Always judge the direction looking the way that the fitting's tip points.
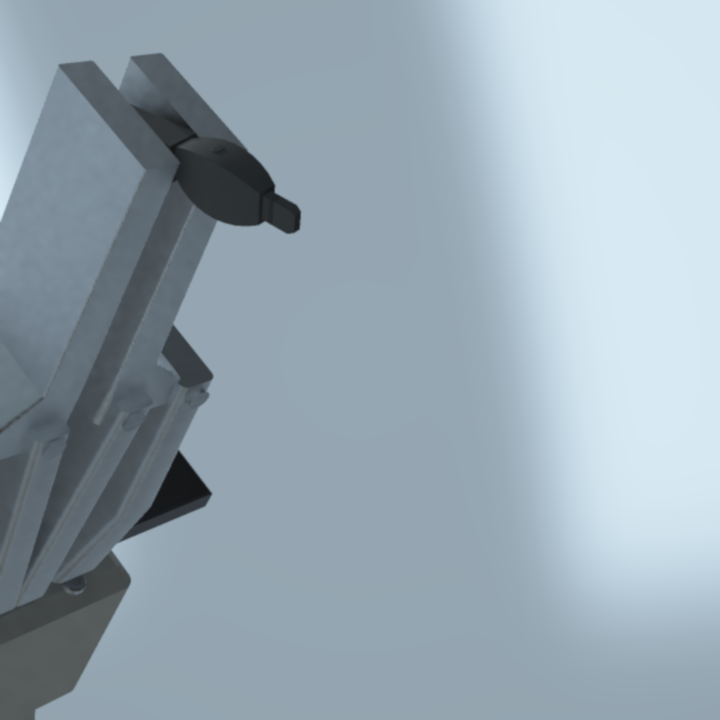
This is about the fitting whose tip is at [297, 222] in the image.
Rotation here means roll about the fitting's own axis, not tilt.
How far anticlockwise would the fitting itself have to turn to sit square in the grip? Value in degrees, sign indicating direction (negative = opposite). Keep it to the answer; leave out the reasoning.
12.3
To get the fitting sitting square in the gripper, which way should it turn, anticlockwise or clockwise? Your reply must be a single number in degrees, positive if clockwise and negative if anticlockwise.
-12.3
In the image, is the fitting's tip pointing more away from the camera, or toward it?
toward
